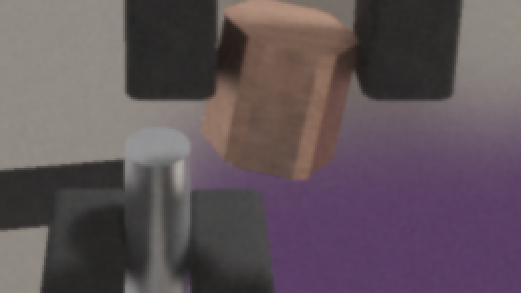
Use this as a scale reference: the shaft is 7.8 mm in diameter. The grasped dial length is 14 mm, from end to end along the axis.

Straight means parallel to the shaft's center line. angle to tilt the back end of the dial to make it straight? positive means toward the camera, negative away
+7°

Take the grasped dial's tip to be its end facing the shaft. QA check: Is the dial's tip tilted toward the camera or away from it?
The tip is tilted 7° toward the camera.

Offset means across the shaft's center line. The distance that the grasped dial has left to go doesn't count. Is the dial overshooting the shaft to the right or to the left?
right

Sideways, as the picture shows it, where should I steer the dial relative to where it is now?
Further left

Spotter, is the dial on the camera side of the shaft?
Yes

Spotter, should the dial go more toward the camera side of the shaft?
No

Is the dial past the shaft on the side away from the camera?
No

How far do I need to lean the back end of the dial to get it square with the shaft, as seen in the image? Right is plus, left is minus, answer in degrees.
-10°

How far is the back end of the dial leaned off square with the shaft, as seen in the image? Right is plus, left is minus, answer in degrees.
10°

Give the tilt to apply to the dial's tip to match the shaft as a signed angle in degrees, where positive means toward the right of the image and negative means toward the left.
+10°
